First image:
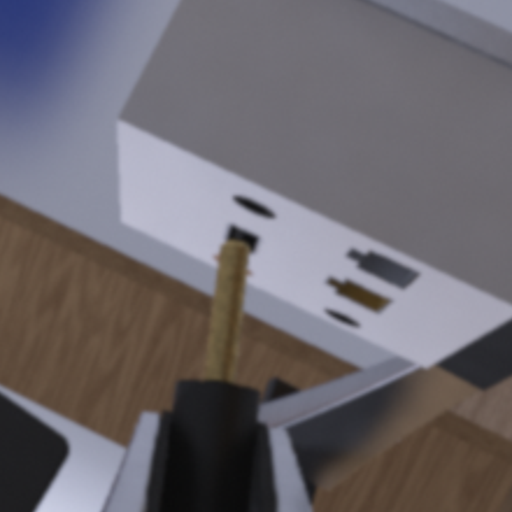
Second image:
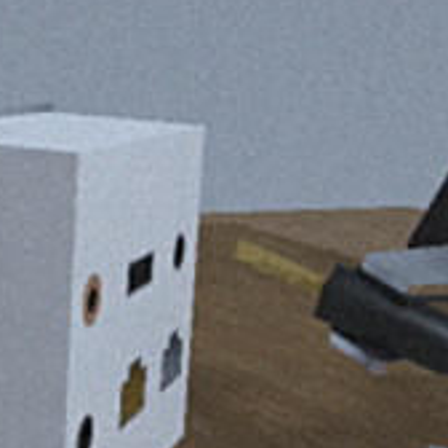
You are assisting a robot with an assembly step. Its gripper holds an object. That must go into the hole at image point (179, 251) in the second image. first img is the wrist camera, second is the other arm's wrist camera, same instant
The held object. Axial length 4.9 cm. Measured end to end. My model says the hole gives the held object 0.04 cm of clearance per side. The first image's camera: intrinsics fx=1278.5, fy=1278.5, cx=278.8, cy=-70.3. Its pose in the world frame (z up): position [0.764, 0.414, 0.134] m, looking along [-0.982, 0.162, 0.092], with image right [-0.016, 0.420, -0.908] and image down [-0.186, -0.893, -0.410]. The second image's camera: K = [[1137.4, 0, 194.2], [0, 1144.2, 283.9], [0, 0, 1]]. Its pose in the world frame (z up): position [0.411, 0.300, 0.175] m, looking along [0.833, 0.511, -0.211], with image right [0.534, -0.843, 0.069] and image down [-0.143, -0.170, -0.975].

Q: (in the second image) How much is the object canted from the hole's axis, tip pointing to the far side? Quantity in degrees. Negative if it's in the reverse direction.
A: -4

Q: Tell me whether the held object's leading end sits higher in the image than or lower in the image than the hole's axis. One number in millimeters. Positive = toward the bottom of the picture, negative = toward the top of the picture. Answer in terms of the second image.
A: -2

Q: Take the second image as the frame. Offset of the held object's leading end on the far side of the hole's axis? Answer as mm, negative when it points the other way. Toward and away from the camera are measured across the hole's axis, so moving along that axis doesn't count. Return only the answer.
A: 10

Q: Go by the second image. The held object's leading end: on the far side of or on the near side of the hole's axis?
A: Far side

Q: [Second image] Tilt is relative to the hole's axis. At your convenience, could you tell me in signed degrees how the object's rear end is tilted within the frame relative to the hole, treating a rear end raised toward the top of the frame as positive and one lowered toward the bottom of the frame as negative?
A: -18°

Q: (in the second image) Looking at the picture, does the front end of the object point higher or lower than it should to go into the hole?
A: higher
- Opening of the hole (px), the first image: [254, 206]
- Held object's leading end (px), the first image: [235, 243]
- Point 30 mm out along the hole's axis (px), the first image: [159, 411]
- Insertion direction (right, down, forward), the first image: [0.41, -0.81, 0.43]
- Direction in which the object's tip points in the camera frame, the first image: [0.11, -0.89, 0.44]
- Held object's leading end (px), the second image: [236, 248]
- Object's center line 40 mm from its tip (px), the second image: [437, 341]
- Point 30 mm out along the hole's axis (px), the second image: [346, 272]
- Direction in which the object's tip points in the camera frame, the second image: [-0.89, -0.42, 0.18]
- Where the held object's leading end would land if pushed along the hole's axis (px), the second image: [195, 243]
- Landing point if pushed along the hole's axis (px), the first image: [260, 189]
